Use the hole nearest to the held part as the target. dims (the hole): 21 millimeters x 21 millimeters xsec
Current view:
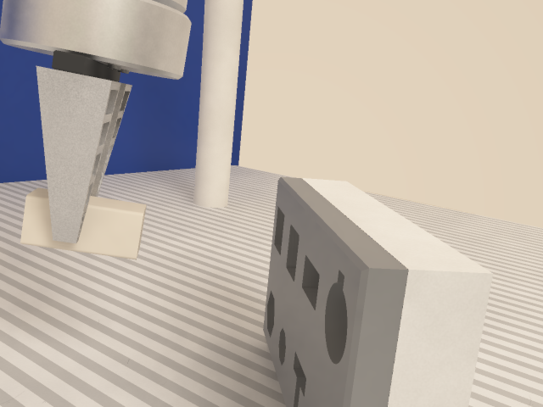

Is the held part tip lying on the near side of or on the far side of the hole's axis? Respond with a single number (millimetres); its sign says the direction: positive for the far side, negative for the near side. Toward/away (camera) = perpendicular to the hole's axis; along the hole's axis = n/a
+7.7
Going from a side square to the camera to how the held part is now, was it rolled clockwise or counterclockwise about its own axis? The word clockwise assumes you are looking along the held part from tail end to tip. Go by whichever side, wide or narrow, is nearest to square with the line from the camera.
clockwise
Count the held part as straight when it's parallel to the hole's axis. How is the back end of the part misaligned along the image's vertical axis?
Tilted up
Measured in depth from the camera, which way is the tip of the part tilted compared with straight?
Away from the camera
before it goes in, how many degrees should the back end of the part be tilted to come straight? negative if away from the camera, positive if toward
-2.0°
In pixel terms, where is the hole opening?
(292, 252)
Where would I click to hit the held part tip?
(141, 231)
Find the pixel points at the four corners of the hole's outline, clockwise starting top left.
(290, 223), (299, 235), (294, 282), (286, 267)
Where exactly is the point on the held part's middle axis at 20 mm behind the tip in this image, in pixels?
(94, 224)
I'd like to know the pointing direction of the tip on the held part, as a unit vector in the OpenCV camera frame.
[0.97, 0.16, 0.19]
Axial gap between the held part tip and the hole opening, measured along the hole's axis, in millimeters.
66.3 mm
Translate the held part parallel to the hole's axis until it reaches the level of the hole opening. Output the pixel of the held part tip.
(289, 239)
